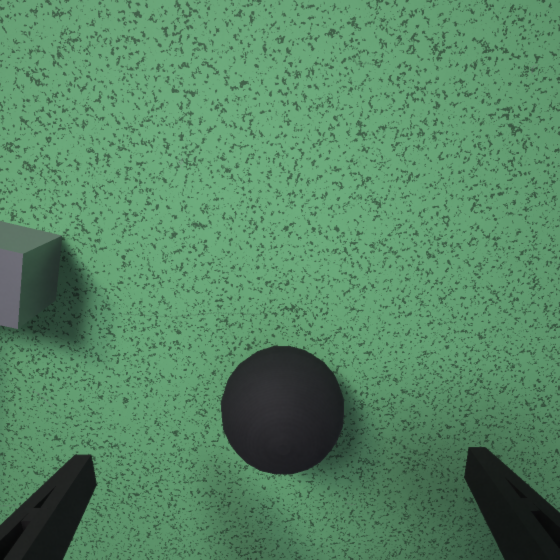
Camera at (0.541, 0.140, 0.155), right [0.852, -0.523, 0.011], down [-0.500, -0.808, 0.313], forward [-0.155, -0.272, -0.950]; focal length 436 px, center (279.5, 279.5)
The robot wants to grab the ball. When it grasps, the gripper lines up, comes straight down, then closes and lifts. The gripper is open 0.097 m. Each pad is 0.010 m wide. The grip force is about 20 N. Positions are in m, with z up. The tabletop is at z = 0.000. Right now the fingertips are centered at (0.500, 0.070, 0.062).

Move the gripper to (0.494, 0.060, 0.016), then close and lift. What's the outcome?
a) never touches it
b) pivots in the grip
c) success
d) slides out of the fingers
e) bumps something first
c

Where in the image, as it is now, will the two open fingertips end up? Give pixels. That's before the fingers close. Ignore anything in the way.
(149, 402) and (412, 397)

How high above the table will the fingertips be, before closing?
0.016 m
